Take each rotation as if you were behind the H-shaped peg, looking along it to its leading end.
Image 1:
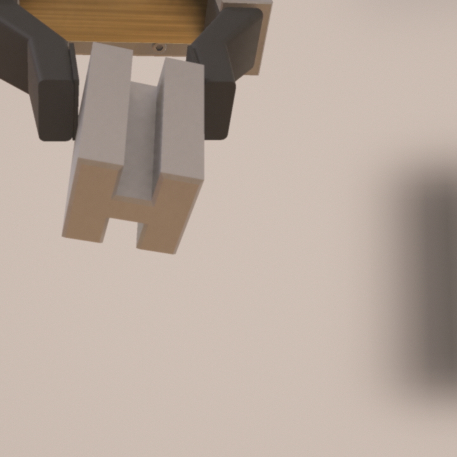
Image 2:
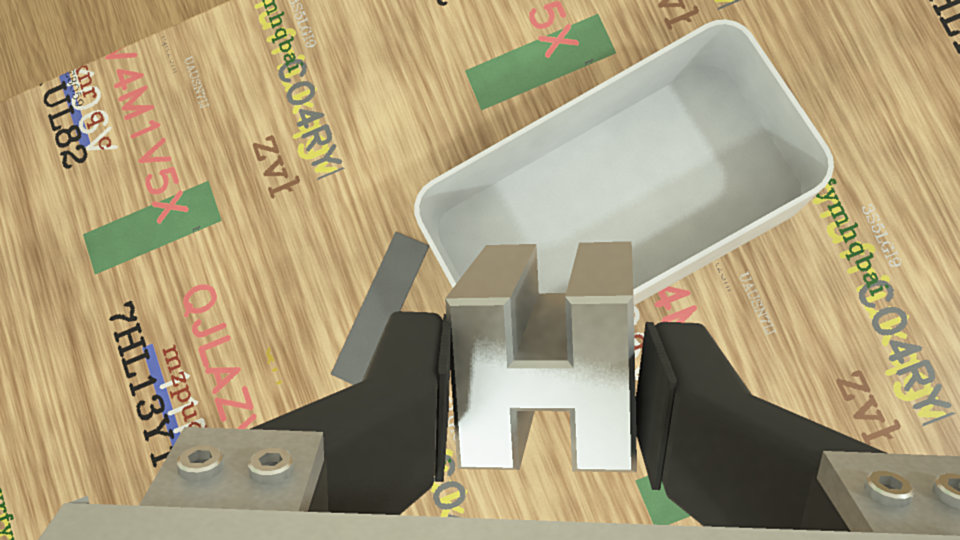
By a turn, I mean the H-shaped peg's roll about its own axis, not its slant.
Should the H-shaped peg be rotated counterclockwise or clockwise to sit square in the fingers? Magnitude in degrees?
clockwise, 6 degrees
